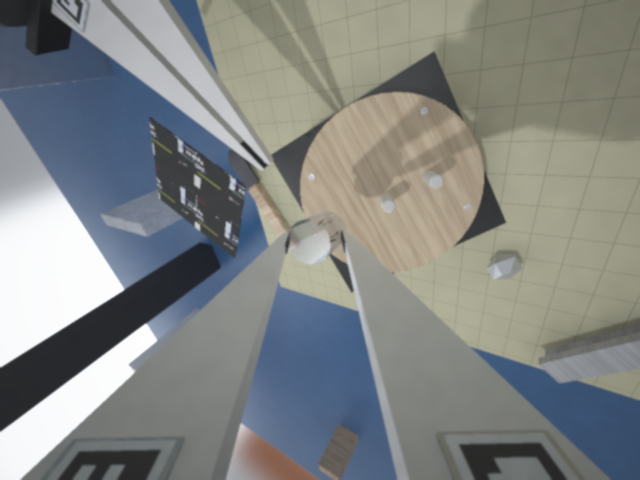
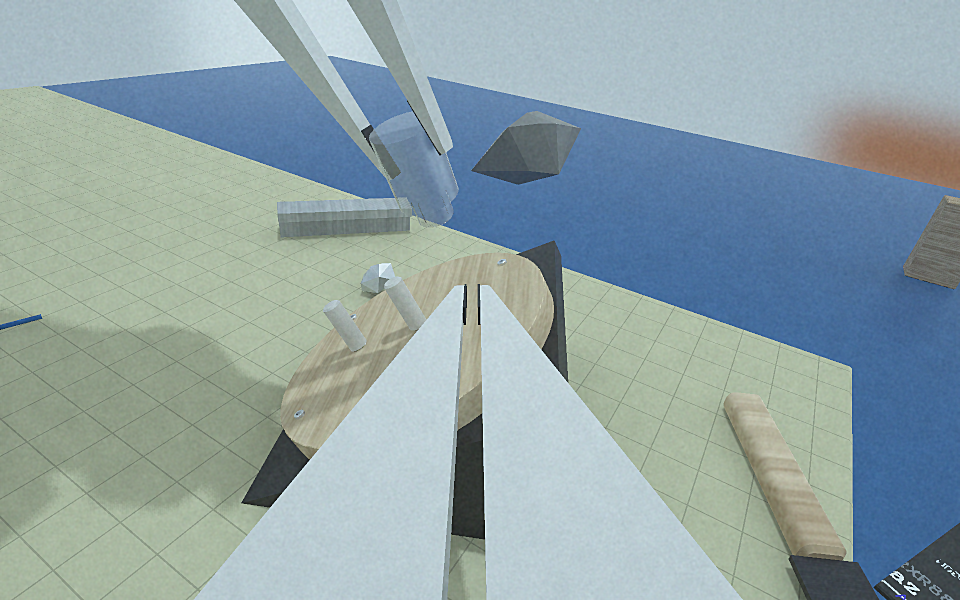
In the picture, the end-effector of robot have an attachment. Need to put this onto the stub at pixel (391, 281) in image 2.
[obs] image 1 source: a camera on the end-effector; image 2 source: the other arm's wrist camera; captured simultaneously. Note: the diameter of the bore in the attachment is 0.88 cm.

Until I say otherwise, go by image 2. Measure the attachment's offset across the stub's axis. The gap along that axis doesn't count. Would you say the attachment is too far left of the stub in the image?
No
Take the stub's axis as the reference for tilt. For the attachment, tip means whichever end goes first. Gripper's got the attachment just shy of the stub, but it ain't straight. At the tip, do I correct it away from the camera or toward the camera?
Toward
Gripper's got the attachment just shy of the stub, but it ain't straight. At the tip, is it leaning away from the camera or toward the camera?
Away
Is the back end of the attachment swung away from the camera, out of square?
No
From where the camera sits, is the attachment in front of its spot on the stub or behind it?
in front
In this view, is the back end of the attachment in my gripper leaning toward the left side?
No
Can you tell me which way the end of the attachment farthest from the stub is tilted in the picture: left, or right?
Right
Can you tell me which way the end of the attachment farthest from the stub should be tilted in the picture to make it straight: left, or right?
Left
